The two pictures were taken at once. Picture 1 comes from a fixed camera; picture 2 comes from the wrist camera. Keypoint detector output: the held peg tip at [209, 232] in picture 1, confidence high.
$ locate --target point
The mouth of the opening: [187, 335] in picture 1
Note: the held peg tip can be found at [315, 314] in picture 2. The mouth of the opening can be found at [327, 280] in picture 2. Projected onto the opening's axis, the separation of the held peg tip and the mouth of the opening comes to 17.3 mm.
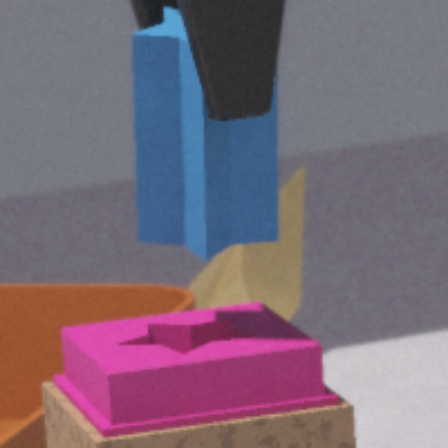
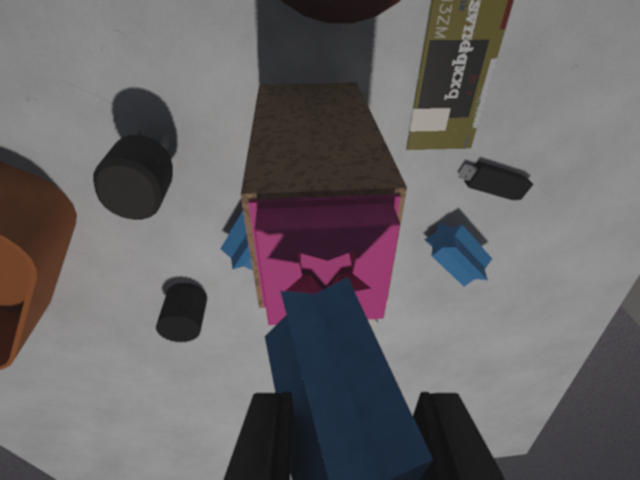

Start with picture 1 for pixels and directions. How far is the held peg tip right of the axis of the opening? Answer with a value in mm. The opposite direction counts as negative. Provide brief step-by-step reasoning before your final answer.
Tip at [209, 232], opening at [187, 335]
Gap along the axis ≈ 17.3 mm
Pushed straight in, it lands at [215, 325]
Its miss has a component of 28.8 px right
Scale that way ≈ 5.51 px/mm
Offset = 28.8 / 5.51 = 5.2 mm
Answer: 5.2
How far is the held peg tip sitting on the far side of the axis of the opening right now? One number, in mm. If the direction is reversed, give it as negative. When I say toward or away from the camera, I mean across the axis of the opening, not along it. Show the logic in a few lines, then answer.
Picture 1: tip at [209, 232], opening at [187, 335]
Picture 2: tip at [315, 314], opening at [327, 280]
Let g be the gap along the axis, d the offset away from picture 1's camera, and s the offset to the right in picture 1
s ≈ 5.2 mm
In picture 1 it looks 18.2 mm out along the axis: 0.97 g + 0.24 d = 18.2
In picture 2 it looks -3.9 mm across the axis (right is positive): -0.94 d + 0.34 s = -3.9
Solving: g = 17.3 mm, d = 6.0 mm
Answer: 6.0
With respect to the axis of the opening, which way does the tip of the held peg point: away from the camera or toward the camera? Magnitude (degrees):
11 degrees away
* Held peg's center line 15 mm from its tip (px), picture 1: [207, 155]
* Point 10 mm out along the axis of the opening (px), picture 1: [183, 281]
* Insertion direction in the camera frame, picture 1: [0.09, 0.96, 0.26]
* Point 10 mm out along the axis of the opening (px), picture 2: [330, 307]
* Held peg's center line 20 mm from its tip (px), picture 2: [340, 390]
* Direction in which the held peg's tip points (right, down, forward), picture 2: [-0.27, -0.62, 0.74]
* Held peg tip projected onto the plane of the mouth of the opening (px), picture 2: [311, 264]
